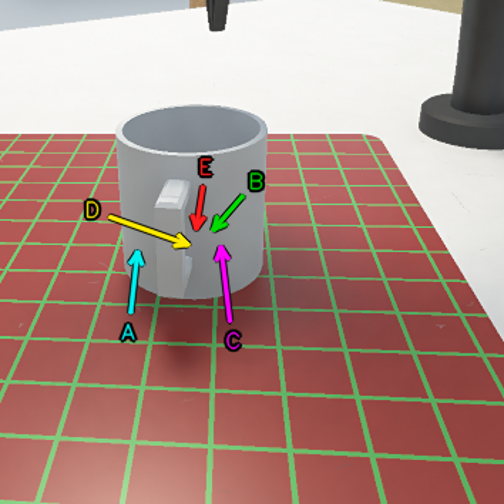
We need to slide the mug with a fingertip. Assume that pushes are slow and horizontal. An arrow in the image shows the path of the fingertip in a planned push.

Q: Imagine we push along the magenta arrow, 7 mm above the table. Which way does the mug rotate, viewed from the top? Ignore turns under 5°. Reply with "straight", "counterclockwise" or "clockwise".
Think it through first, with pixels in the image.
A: The push goes from [229, 321] to [221, 247].
In the image, it goes mostly up.
The center of mass is at [190, 211]. Projected to the push's height, it's at [191, 253].
The push's line passes right of the center of mass.
Pushing up, right of the center of mass, turns it counterclockwise.
Answer: counterclockwise
